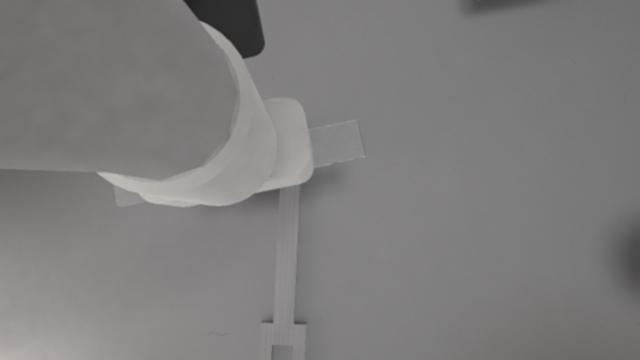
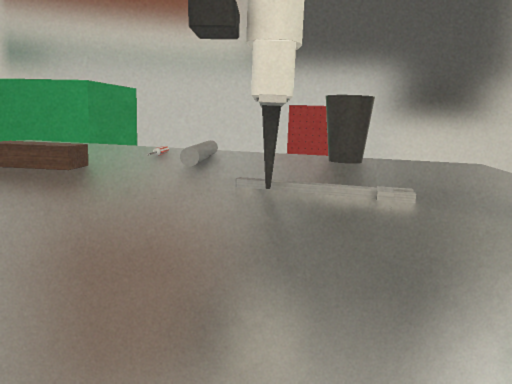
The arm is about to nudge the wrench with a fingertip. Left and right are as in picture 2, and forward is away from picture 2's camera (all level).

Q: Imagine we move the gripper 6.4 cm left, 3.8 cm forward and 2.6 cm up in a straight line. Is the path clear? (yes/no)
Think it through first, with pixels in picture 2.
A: Path of the gripper's tip: (267, 188) to (205, 154)
Height above the table: 0.4 cm to 3.1 cm
Nothing is in the way.
Answer: yes
